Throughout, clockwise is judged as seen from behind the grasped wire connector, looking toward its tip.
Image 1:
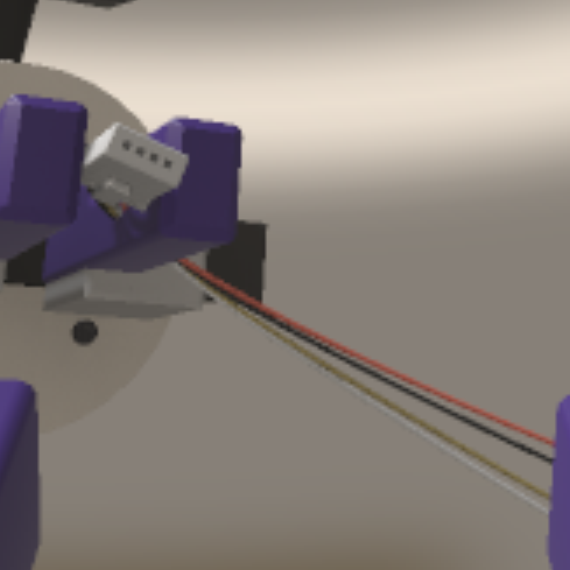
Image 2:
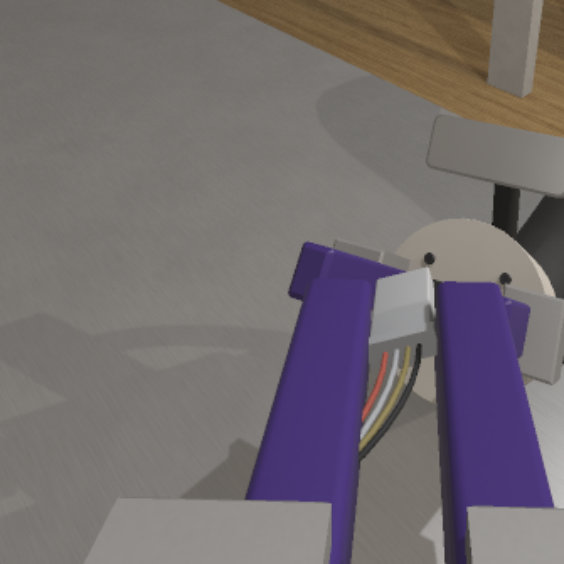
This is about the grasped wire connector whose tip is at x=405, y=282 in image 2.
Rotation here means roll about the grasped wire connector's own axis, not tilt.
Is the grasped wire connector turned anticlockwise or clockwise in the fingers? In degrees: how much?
Anticlockwise, 18°
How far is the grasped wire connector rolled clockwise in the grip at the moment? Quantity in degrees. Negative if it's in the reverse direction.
-18
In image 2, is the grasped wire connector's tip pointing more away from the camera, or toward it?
Away
